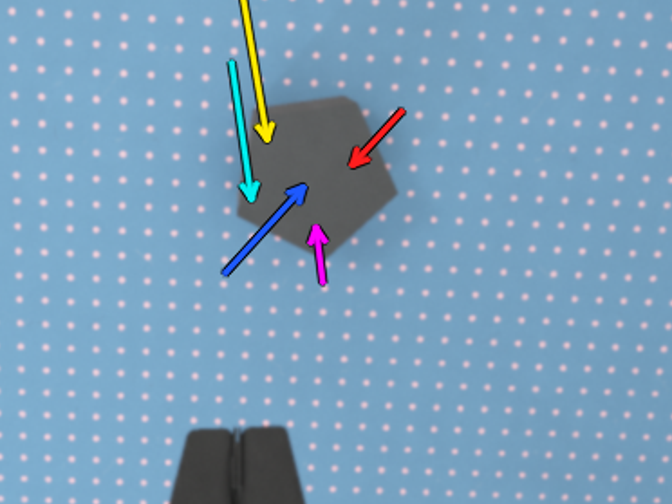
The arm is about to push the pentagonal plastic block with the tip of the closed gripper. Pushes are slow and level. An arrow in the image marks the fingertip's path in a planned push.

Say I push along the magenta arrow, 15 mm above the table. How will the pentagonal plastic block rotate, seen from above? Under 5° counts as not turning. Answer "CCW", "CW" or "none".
none
